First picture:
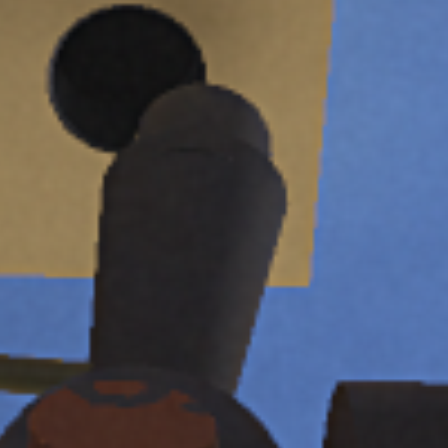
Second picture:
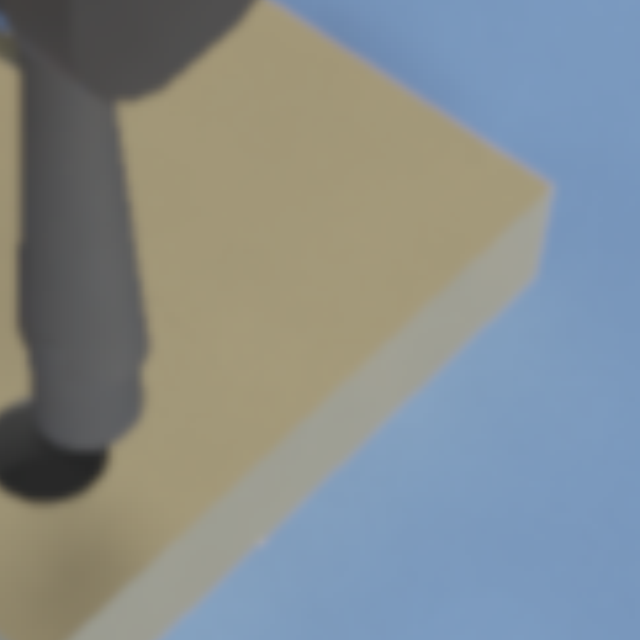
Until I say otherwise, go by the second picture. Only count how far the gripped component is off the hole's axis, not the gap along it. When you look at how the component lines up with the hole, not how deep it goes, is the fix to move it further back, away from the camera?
Yes
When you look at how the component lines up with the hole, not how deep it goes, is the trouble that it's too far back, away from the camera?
No
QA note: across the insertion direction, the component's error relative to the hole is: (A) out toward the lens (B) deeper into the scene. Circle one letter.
A
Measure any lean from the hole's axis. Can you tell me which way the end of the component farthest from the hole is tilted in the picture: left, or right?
Left
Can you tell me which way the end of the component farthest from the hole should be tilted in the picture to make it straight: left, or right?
Right
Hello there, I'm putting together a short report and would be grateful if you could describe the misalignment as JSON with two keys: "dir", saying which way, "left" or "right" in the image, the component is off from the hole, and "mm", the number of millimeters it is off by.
{"dir": "right", "mm": 2.9}
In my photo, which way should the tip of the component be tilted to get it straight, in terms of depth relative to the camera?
Away from the camera
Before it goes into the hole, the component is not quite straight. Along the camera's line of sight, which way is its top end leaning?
Away from the camera
